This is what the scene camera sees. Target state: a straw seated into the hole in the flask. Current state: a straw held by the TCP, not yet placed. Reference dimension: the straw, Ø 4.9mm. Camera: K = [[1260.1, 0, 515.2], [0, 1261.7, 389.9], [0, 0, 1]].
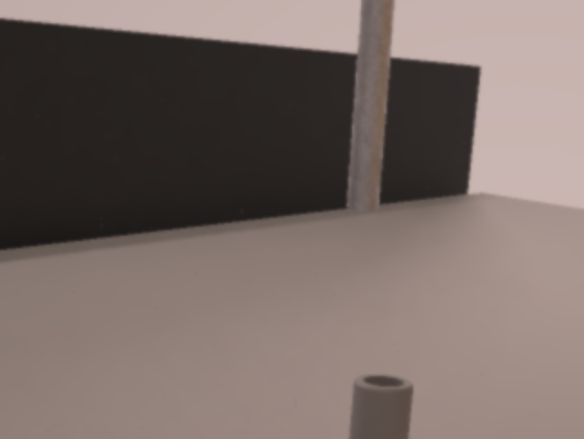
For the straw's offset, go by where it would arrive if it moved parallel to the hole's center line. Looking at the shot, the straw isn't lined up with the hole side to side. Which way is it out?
Left
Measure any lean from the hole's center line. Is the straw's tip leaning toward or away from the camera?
It's leaning away from the camera.
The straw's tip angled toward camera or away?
away
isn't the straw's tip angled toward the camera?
no
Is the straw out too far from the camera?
No
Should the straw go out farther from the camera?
Yes
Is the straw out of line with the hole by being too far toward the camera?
Yes
